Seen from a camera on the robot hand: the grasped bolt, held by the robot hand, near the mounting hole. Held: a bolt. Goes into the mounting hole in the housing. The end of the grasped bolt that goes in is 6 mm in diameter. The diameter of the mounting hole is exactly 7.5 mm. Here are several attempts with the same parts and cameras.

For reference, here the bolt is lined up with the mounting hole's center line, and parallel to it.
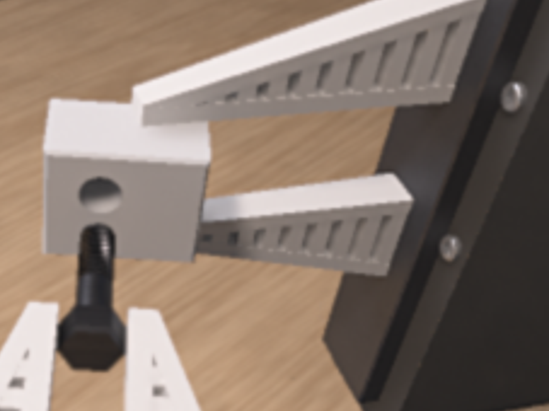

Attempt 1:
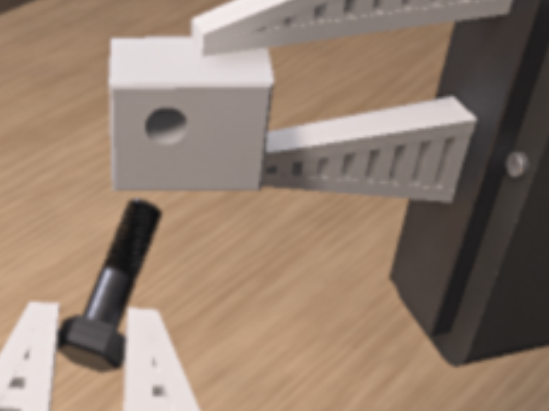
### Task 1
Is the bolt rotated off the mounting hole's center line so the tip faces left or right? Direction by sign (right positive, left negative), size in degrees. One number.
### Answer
19.7

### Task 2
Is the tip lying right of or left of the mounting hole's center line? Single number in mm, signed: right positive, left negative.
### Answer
-3.6

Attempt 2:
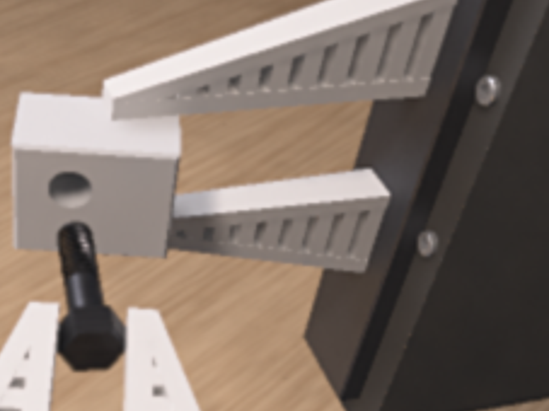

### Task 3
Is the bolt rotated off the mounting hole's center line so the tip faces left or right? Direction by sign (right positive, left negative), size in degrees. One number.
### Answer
-9.3

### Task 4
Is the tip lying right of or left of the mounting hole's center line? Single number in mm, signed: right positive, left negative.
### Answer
1.4

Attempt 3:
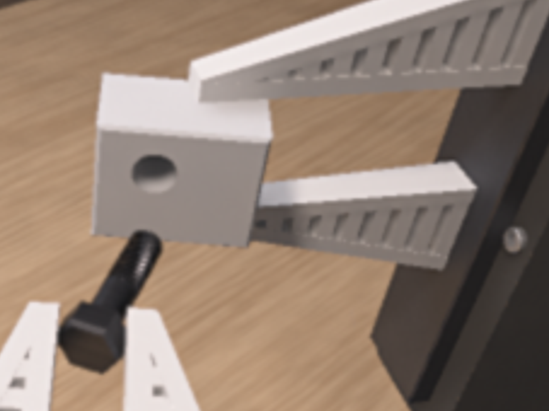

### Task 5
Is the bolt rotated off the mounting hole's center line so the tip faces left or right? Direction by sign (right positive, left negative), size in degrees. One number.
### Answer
17.9

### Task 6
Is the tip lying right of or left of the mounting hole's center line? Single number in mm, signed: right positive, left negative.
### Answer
-0.7

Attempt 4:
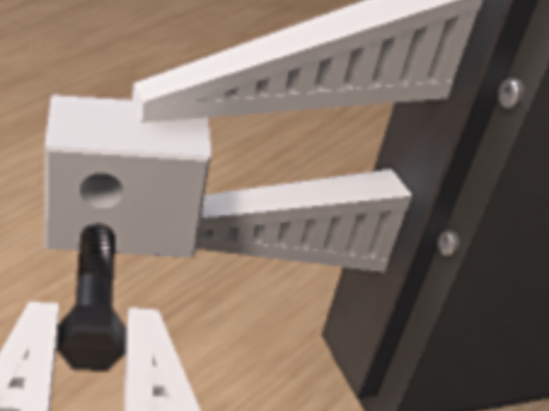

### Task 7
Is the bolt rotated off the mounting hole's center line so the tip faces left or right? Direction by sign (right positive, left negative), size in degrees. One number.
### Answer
0.1

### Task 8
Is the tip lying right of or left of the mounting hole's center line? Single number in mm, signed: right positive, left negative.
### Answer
-0.2

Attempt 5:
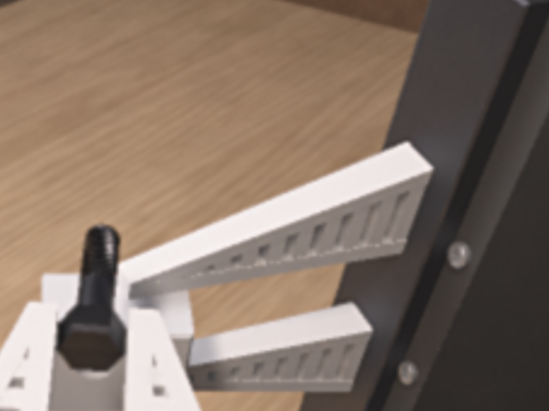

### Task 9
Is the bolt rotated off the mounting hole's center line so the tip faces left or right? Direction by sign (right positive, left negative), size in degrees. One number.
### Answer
6.0

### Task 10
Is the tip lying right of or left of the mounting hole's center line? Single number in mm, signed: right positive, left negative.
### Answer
2.4

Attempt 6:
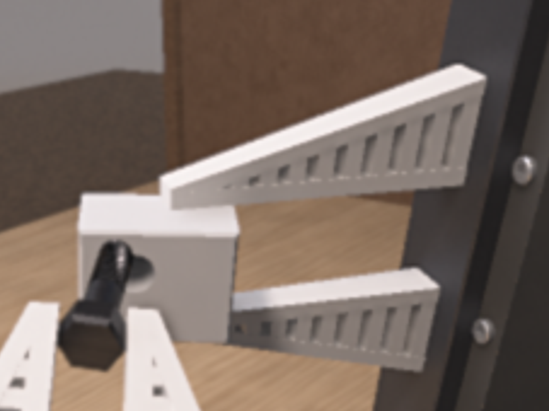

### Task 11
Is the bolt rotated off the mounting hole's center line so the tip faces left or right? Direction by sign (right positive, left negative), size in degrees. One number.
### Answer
7.2

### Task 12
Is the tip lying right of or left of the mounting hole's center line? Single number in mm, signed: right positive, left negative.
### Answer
-3.1

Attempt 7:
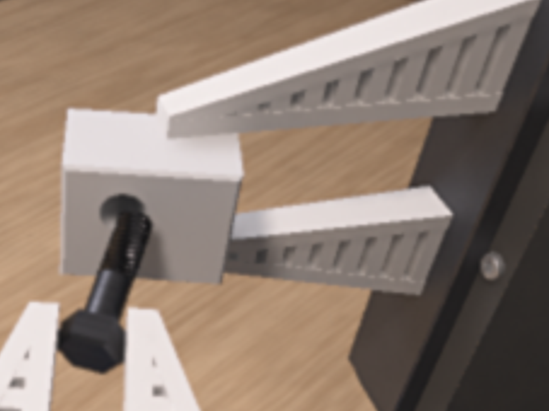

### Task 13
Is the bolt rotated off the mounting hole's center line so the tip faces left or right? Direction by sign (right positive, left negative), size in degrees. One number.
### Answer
14.8

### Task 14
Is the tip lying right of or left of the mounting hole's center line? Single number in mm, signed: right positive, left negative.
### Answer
2.1
